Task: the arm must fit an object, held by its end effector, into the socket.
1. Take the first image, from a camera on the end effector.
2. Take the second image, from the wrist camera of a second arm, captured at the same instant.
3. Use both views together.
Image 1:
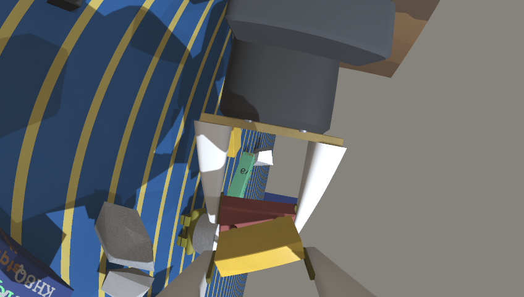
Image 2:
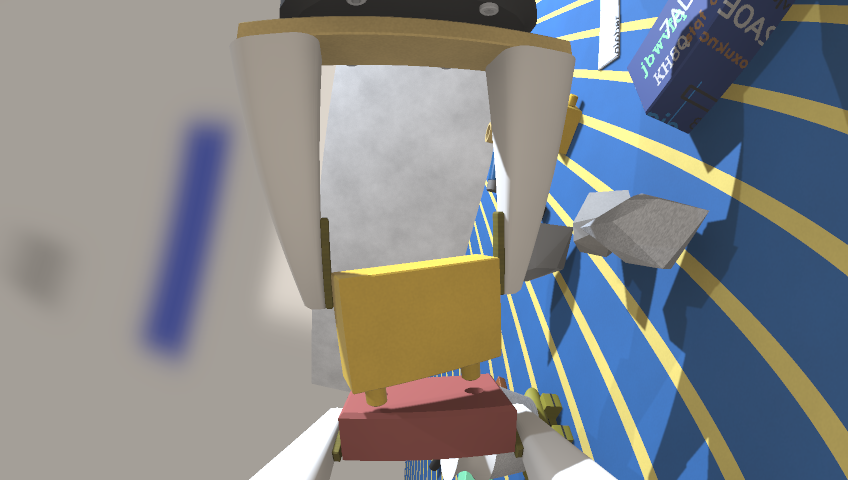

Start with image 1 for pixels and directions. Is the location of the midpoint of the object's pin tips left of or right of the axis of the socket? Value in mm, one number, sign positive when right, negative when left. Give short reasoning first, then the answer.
Leading end at [256, 226], socket at [254, 230]
Gap along the axis ≈ 4.0 mm
Pushed straight in, it lands at [256, 222]
Its miss has a component of 1.5 px right
Scale that way ≈ 1.42 px/mm
Offset = 1.5 / 1.42 = 1.1 mm
Answer: +1.1
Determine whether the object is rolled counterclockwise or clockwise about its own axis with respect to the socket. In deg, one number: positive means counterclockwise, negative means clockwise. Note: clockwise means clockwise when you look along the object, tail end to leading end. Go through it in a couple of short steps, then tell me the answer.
Across its leading end, its midline runs from [230, 231] to [283, 219]
Matched to the socket, that would run from [229, 223] to [283, 228]
So it's rolled about 22° counterclockwise
Answer: +22
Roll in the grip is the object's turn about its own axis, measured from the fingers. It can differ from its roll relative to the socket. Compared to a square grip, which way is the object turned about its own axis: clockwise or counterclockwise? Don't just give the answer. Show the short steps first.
Across its leading end, its midline runs from [230, 231] to [283, 219]
Square in the fingers, that would run from [229, 227] to [284, 224]
So it's rolled about 12° counterclockwise
Answer: counterclockwise
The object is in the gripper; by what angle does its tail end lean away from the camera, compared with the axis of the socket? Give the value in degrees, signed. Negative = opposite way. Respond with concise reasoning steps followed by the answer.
Leading end at [256, 226]
30 mm back along its center line: [259, 251]
If it were straight, that would be at [255, 256]
The difference has a component of 5.1 px closer to the camera
At about 1.21 px/mm, that's 5.1 / 1.21 = 4.2 mm
Its tail end leans asin(4.2 / 30) = 8° that way, so its leading end points farther from the camera
Answer: -8
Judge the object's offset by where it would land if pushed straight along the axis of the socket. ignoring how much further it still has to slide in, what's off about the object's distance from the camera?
it's too close
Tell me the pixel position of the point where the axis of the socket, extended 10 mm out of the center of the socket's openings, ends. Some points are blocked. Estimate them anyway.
[254, 240]
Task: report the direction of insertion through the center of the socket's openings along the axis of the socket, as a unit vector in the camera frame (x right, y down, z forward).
[-0.01, -0.30, 0.95]
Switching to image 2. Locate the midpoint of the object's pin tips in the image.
[426, 390]
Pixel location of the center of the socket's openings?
[426, 393]
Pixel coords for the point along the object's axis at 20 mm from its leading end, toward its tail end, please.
[422, 330]
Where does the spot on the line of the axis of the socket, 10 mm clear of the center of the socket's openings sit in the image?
[425, 365]
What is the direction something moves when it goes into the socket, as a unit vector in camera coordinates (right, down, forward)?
[0.03, 1.00, -0.06]
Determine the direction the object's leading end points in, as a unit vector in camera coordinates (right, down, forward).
[0.07, 0.99, 0.08]
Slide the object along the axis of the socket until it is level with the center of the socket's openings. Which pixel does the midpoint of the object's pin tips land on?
[426, 401]
